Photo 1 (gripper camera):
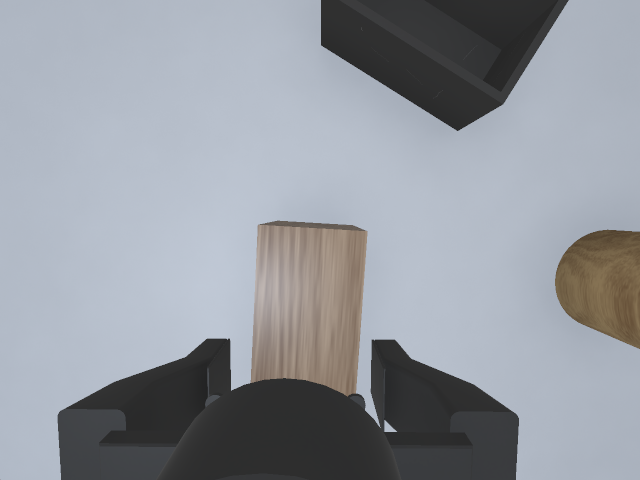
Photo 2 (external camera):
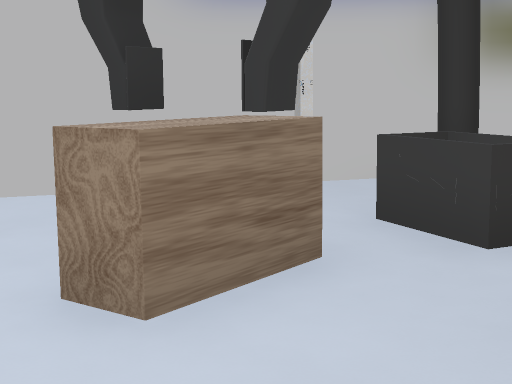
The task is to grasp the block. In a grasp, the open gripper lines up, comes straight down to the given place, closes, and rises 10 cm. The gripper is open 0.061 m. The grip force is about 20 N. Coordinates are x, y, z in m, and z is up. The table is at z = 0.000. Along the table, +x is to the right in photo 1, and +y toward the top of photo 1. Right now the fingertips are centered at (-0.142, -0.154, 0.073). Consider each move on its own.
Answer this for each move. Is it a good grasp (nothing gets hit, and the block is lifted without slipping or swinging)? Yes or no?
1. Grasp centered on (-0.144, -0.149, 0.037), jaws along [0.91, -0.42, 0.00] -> No
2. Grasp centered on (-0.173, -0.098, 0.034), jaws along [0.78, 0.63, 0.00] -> No
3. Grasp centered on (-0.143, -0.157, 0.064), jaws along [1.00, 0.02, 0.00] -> Yes
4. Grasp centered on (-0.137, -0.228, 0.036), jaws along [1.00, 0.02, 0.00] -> No
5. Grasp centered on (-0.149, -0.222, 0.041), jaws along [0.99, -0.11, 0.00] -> Yes
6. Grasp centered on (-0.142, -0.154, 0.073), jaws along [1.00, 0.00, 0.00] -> No
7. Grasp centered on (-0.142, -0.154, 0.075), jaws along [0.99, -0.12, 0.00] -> No
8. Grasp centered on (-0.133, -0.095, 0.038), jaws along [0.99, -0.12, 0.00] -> Yes
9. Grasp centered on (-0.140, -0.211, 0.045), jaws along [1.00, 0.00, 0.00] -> Yes
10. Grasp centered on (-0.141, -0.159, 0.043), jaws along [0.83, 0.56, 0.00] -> No
